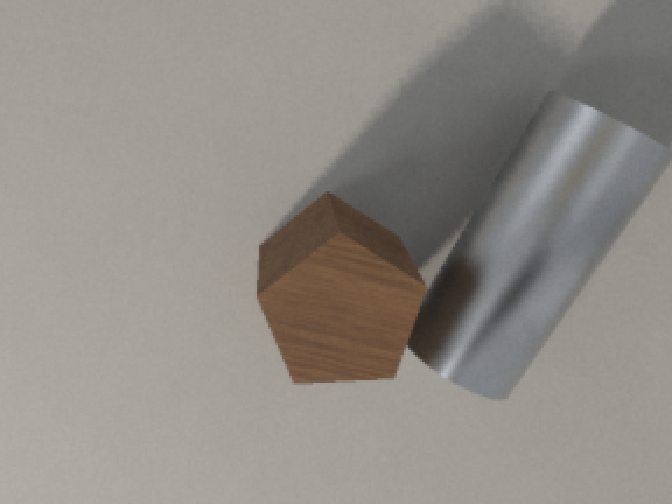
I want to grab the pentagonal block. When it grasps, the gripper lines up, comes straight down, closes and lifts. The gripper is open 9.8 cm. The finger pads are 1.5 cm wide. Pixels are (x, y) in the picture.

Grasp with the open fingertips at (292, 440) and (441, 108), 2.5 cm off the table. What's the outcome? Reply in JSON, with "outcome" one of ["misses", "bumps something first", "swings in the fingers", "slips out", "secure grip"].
{"outcome": "secure grip"}
